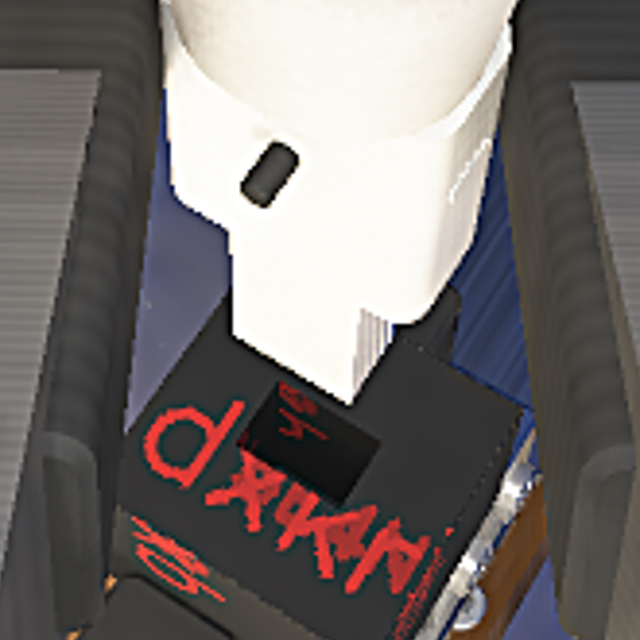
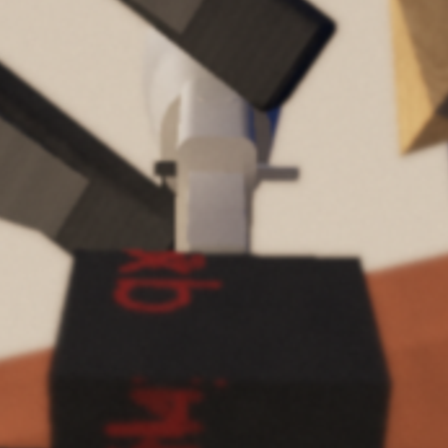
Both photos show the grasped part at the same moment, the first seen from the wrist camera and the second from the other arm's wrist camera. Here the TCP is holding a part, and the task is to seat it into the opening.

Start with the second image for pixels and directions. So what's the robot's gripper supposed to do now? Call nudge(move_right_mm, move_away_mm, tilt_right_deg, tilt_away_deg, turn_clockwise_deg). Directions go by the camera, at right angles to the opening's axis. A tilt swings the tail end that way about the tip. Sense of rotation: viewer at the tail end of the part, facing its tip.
nudge(0.0, 0.0, 0, 0, 0)

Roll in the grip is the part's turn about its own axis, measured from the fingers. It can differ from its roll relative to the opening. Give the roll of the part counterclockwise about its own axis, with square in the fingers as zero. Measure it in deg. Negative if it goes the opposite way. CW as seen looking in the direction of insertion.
-31
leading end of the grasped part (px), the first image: [314, 336]
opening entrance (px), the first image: [308, 443]
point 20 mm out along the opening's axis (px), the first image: [315, 307]
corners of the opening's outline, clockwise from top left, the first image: [278, 379], [383, 442], [339, 510], [234, 444]
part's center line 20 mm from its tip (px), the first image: [325, 157]
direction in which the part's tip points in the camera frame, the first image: [-0.02, 0.57, 0.82]
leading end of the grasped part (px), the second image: [215, 285]
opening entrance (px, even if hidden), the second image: [216, 385]
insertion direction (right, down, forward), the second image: [0.00, 0.54, -0.84]
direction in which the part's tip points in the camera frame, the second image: [-0.01, 0.54, -0.84]
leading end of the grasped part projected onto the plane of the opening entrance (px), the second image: [216, 385]
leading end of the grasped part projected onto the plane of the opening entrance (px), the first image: [308, 442]

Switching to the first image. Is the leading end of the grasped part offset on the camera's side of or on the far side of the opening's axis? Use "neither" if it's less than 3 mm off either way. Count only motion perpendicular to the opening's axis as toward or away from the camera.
neither
